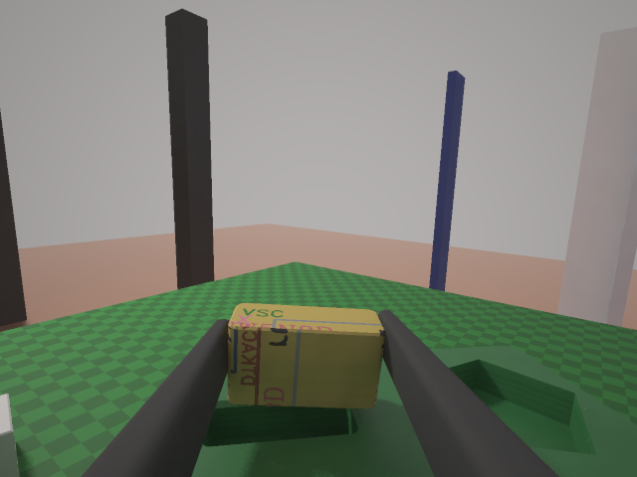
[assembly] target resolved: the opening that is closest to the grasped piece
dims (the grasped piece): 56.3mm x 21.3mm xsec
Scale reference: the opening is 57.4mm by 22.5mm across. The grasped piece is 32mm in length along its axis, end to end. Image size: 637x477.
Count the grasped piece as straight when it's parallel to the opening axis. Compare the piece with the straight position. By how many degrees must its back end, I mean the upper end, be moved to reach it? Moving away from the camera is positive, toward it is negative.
+4.7°
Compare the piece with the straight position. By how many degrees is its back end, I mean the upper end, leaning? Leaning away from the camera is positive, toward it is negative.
-4.7°
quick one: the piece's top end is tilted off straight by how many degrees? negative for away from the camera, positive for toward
+4.7°
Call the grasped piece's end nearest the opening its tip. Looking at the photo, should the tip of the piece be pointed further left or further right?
It should be pointed further right.
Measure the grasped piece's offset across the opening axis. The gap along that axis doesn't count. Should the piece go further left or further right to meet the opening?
left
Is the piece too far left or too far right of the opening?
right
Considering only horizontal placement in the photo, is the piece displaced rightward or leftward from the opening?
It's displaced rightward.
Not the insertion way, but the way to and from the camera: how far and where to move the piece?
5 mm closer to the camera
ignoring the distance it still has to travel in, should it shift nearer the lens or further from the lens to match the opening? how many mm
nearer the lens, 5 mm
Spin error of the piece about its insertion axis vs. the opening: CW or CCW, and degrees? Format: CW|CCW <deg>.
CW 6.4
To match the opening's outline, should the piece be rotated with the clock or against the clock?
against
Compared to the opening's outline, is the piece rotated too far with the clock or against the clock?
with
